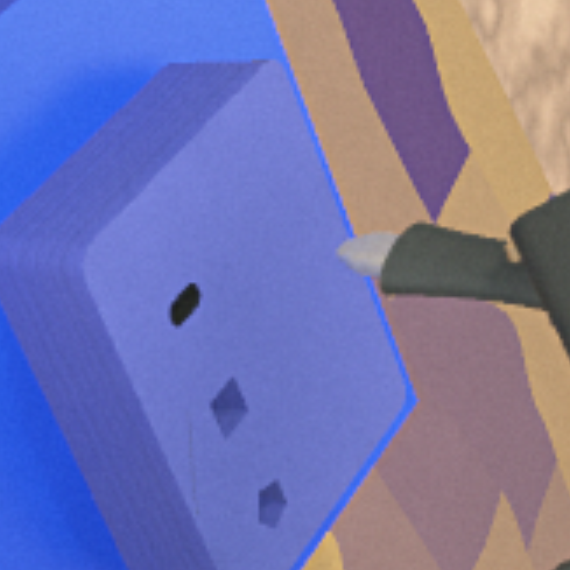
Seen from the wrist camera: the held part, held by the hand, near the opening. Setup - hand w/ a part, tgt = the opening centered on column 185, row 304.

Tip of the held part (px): [343, 249]
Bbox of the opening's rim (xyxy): [169, 283, 200, 326]
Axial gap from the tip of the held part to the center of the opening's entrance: 24 mm
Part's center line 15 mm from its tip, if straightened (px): [511, 262]

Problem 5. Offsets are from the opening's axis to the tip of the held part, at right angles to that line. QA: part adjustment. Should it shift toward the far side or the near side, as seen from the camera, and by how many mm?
Far side, 10 mm

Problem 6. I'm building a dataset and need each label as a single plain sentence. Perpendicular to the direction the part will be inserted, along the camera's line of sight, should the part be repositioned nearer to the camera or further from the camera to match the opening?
It should be repositioned further from the camera.

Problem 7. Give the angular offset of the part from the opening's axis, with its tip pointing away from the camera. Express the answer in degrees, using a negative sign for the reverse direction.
-0.6

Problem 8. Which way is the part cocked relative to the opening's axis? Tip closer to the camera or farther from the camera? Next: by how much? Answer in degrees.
Closer, 0.6 deg

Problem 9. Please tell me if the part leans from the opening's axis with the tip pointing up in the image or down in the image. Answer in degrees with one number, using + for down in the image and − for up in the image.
-2.8

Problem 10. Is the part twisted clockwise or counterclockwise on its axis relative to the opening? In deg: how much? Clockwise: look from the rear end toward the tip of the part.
Hard to tell from this view: somewhere between 8.0 deg clockwise and 20.0 deg counterclockwise. I'd look again from closer, or from another side.
